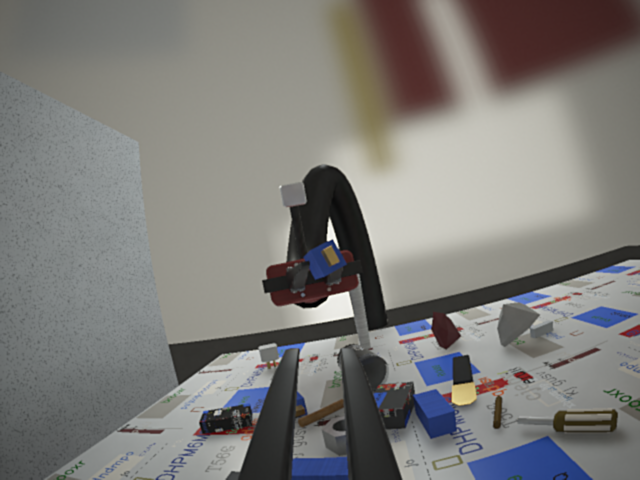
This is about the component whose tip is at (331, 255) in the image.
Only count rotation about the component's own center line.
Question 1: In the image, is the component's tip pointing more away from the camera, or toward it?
Toward
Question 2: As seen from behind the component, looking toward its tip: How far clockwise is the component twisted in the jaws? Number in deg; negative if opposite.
17
